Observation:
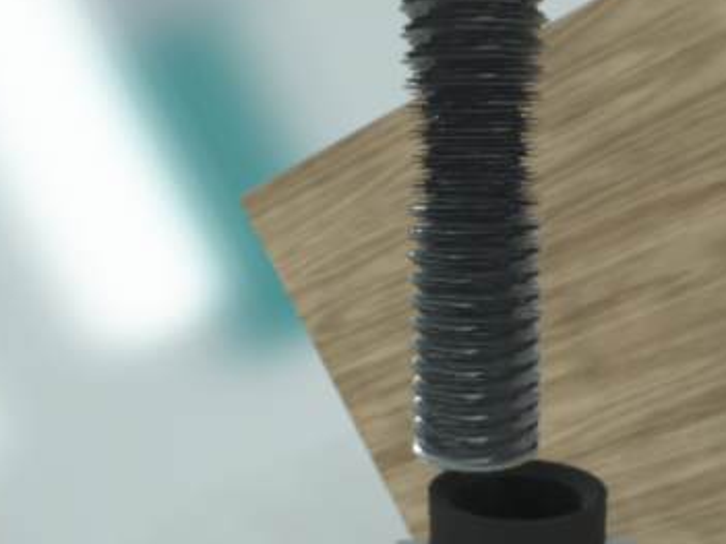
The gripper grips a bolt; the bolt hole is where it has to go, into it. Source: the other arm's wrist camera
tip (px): (475, 450)
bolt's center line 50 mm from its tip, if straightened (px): (475, 103)
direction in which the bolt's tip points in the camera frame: [0.01, 0.95, 0.31]
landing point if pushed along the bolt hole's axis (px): (476, 485)
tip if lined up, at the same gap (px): (517, 451)
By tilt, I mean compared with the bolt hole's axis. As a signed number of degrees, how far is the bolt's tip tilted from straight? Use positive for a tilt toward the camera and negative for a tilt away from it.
-2°
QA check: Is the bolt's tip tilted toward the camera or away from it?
The tip is tilted 2° away from the camera.
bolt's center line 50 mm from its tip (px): (474, 102)
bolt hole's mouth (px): (517, 487)
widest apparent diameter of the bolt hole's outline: 135 px
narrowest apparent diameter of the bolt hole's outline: 49 px
